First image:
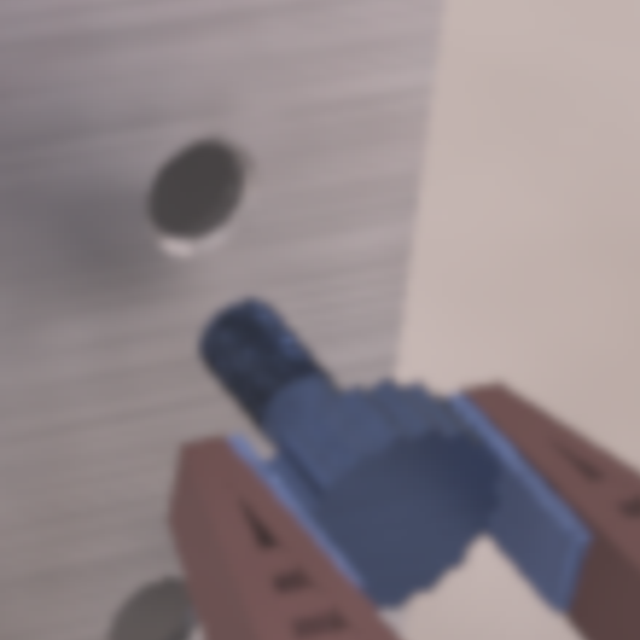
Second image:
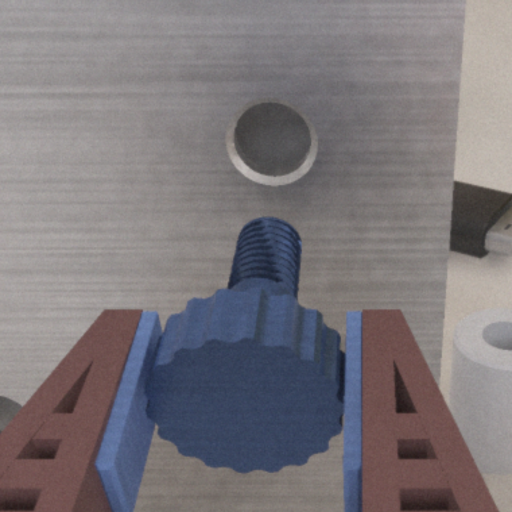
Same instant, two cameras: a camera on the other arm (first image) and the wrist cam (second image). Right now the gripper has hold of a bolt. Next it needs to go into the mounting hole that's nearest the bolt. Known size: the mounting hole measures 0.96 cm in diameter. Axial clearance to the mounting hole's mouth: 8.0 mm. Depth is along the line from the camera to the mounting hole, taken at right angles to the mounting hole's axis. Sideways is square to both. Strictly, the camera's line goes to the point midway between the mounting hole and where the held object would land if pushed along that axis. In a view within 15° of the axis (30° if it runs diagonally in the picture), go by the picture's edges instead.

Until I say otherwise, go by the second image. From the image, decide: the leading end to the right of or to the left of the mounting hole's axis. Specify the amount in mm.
Right, 2.3 mm
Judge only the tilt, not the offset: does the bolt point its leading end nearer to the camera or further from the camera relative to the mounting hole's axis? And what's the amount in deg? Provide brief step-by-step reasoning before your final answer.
Leading end at (270, 242)
20 mm back along its center line: (253, 358)
If it were straight, that would be at (251, 337)
The difference has a component of 21.3 px further from the camera
At about 7.99 px/mm, that's 21.3 / 7.99 = 2.7 mm
Its back end leans asin(2.7 / 20) = 8° that way, so its leading end points nearer to the camera
Final answer: Nearer, 8°
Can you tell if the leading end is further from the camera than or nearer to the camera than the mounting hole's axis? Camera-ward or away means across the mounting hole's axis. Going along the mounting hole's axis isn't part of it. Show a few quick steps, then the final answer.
The second image: leading end at (270, 242), mounting hole at (271, 143)
The first image: leading end at (236, 333), mounting hole at (201, 196)
Let g be the gap along the axis, d the offset away from the second image's camera, and s the offset to the right in the second image
s ≈ 2.3 mm
In the second image it looks 11.4 mm out along the axis: 0.38 g + 0.93 d - 0.03 s = 11.4
In the first image it looks 9.9 mm out along the axis: 0.64 g + 0.36 d + 0.68 s = 9.9
Solving: g = 7.9 mm, d = 9.1 mm
Final answer: Further
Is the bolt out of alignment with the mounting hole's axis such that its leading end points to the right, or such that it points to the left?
Left
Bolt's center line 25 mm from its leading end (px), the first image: (382, 508)
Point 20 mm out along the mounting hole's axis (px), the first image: (320, 297)
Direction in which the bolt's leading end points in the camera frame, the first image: [-0.37, -0.56, 0.74]
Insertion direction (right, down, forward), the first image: [-0.38, -0.45, 0.81]
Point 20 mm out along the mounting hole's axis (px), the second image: (254, 216)
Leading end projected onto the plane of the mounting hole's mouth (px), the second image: (275, 212)
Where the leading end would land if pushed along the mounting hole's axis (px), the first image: (191, 292)
